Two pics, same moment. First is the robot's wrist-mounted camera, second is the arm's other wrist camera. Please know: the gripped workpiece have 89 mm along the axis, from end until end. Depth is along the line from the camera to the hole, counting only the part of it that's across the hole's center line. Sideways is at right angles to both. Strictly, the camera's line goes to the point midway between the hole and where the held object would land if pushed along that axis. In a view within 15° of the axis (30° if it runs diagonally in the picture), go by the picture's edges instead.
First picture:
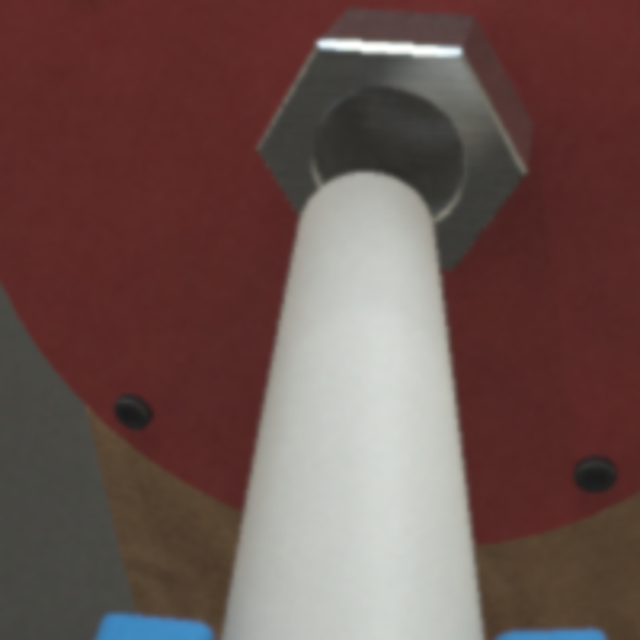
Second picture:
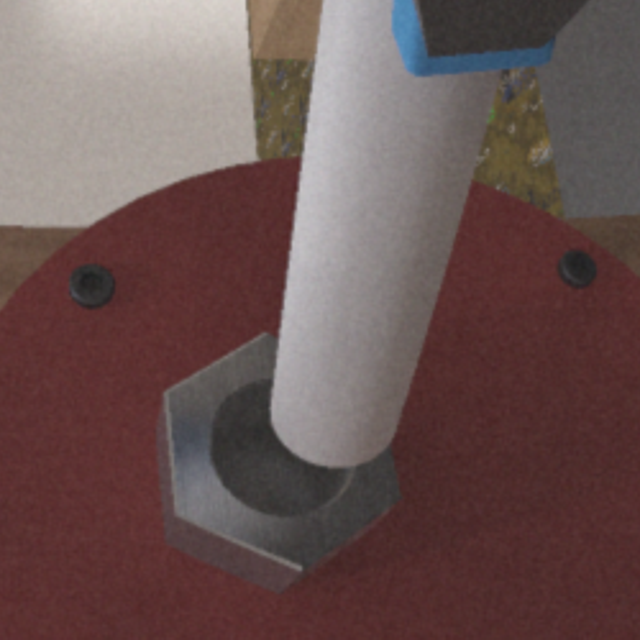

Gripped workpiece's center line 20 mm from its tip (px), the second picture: [359, 297]
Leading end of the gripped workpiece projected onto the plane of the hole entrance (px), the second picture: [314, 445]
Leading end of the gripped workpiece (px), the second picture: [334, 413]
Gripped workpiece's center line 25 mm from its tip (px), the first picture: [361, 369]
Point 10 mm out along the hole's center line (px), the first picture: [368, 202]
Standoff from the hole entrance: 0.010 m
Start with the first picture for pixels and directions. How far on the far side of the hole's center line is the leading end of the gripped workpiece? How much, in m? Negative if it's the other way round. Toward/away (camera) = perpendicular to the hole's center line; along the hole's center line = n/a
0.003
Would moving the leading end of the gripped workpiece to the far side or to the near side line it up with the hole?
Near side
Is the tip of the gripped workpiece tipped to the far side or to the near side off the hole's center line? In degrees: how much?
8.3 degrees to the far side
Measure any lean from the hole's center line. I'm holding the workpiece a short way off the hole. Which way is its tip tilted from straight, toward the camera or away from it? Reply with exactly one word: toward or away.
away
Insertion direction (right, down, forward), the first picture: [0.18, -0.37, 0.91]
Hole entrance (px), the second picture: [283, 445]
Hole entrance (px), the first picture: [387, 162]
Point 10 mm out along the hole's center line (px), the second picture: [300, 415]
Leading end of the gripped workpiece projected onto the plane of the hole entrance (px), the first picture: [385, 191]
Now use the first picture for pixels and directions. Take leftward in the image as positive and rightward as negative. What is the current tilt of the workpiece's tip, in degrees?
8.7°
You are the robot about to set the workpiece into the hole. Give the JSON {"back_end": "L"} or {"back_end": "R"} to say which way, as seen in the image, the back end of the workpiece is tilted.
{"back_end": "R"}
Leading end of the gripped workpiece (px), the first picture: [366, 236]
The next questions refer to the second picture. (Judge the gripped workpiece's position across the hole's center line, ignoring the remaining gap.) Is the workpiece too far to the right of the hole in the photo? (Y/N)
Y
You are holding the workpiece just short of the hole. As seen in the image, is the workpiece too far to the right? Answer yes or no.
Yes
